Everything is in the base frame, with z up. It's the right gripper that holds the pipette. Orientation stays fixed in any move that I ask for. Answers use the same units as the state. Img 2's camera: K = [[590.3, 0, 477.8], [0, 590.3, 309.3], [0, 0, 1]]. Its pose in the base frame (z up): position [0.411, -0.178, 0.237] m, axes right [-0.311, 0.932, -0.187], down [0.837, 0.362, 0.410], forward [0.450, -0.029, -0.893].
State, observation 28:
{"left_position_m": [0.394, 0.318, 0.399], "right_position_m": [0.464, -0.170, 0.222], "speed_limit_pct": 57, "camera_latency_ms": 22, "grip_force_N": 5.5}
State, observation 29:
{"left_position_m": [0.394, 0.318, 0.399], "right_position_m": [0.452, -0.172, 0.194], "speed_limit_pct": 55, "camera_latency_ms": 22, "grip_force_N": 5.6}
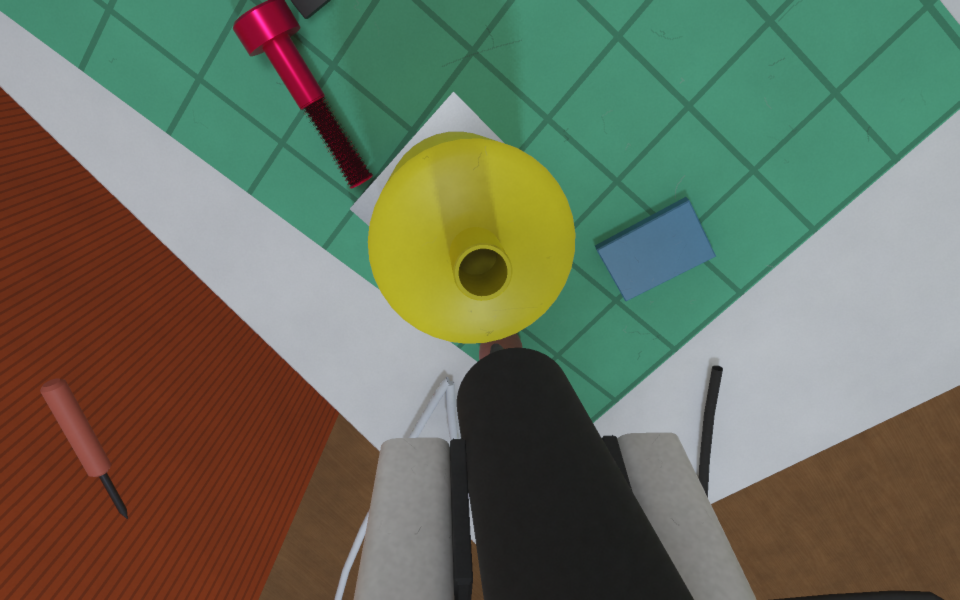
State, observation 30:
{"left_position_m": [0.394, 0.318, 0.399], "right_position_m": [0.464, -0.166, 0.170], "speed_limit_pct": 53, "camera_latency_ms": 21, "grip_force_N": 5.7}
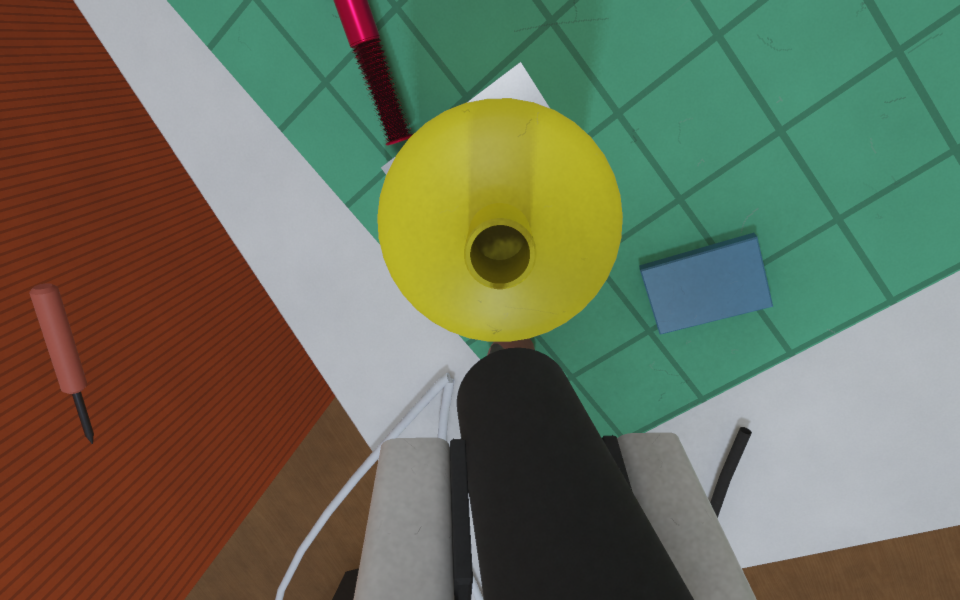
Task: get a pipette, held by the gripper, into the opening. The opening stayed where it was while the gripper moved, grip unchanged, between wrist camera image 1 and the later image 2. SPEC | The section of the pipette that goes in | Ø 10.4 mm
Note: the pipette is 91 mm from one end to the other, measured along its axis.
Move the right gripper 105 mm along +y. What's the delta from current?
[0.000, 0.105, 0.000]
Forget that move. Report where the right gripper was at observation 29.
[0.452, -0.172, 0.194]
